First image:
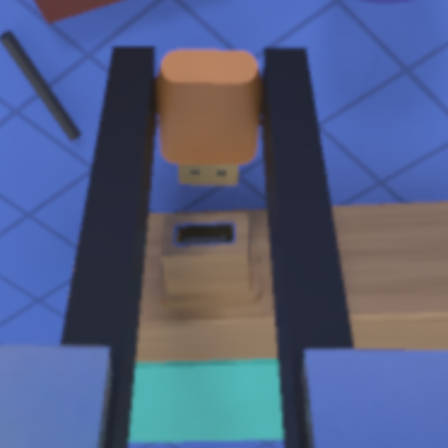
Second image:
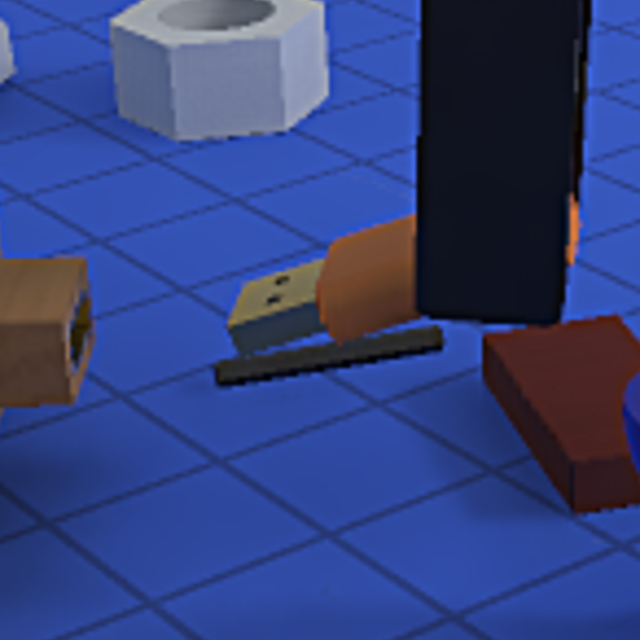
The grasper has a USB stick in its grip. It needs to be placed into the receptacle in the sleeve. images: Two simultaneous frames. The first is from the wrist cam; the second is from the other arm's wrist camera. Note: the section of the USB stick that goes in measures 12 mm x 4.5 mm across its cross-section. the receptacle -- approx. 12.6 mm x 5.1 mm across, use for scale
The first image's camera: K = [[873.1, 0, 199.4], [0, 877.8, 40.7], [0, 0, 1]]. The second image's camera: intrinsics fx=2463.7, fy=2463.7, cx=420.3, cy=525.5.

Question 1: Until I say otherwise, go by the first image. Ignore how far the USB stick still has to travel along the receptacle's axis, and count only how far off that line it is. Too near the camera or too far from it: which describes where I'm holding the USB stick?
Too near the camera.

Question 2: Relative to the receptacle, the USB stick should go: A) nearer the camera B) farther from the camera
B

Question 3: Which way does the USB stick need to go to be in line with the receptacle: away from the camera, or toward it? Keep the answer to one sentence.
It needs to go away from the camera.

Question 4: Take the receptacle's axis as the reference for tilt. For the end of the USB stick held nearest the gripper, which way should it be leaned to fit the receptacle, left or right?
left

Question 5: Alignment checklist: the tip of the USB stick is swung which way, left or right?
left

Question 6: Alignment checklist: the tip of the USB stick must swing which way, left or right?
right

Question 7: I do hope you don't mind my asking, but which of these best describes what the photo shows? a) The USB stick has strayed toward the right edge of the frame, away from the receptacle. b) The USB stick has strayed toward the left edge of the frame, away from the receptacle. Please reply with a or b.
a

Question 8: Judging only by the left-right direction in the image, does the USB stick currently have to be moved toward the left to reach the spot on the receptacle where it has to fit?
Yes

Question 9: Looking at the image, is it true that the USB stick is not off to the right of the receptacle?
No

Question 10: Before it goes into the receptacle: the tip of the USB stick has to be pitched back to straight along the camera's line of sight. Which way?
Toward the lens

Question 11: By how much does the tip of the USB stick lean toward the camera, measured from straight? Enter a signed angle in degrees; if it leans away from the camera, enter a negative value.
-19.2°

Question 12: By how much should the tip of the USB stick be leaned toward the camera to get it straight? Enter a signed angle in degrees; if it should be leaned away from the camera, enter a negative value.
19.2°
